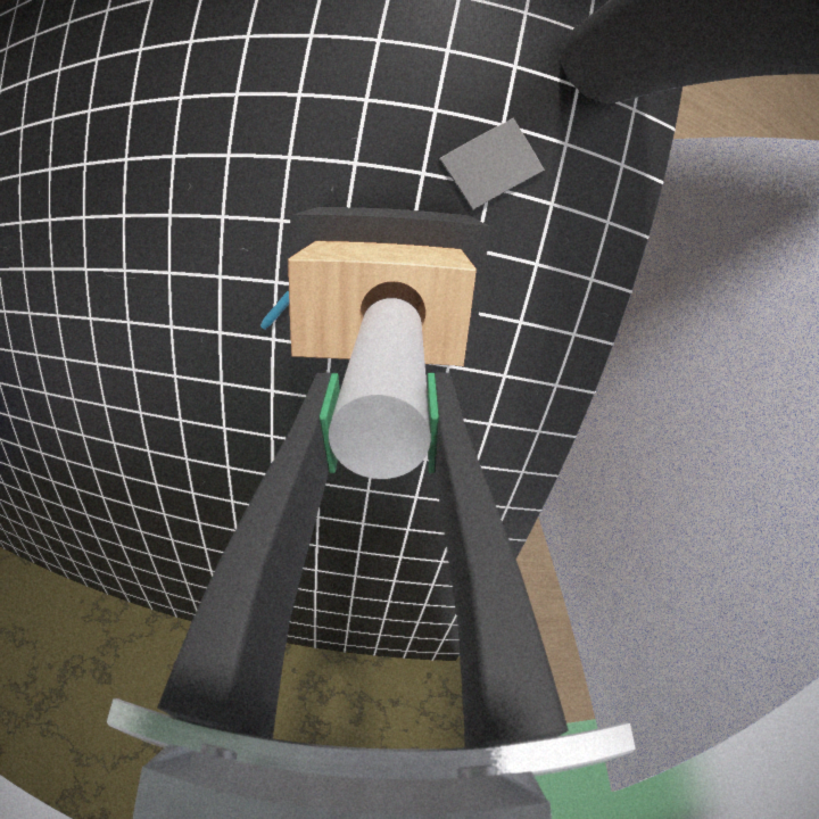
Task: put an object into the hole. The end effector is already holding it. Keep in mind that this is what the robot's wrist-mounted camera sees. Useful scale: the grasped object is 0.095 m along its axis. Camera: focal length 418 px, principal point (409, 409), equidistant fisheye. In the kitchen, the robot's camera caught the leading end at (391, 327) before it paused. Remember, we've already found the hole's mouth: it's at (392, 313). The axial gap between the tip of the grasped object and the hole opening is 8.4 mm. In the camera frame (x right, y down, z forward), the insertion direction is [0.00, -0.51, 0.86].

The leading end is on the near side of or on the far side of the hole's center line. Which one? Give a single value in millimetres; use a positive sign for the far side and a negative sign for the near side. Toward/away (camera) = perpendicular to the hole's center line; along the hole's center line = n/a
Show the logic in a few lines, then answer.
Leading end at (391, 327), hole at (392, 313)
Gap along the axis ≈ 8.4 mm
Pushed straight in, it lands at (392, 321)
Its miss has a component of 8.4 px to the far side
Scale that way ≈ 1.89 px/mm
Offset = 8.4 / 1.89 = 4.4 mm
=> 4.4
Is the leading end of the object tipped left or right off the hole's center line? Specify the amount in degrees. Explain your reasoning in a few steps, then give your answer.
Leading end at (391, 327)
50 mm back along its center line: (386, 371)
If it were straight, that would be at (386, 371)
The difference has a component of 0.1 px right
At about 2.68 px/mm, that's 0.1 / 2.68 = 0.0 mm
Its rear end leans asin(0.0 / 50) = 0° that way
=> 0 deg
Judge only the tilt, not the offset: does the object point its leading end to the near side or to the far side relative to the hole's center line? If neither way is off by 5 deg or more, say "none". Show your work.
If it were straight, the object would be seen about 19° from end-on
It's seen about 19° from end-on
Its rear end leans 19 - 19 = 0°
=> none
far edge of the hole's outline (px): (389, 343)
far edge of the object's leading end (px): (388, 354)
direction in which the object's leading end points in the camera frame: [0.00, -0.51, 0.86]
